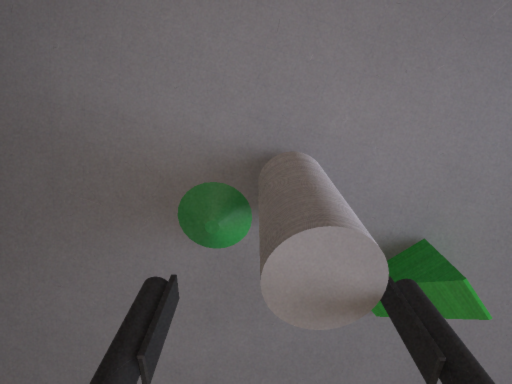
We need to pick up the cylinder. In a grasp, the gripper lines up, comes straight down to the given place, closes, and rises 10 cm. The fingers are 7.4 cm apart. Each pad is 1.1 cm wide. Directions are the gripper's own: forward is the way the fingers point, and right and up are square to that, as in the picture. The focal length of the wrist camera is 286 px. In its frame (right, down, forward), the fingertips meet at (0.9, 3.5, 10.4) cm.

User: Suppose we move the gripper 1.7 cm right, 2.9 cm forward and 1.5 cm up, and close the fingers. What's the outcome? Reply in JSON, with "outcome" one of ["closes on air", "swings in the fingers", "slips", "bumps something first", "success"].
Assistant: {"outcome": "success"}

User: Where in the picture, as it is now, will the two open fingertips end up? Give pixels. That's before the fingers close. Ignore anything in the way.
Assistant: (231, 213) and (400, 215)

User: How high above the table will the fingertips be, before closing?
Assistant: 5.4 cm

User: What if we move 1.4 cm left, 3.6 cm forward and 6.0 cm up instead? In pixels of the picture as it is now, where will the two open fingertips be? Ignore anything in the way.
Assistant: (152, 103) and (337, 105)

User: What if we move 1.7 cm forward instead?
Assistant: (188, 258) and (365, 259)

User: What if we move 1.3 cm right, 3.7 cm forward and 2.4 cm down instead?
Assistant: (226, 275) and (369, 276)

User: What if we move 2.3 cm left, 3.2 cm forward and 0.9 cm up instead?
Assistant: (143, 222) and (306, 224)

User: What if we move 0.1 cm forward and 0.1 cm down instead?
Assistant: (179, 286) and (379, 287)
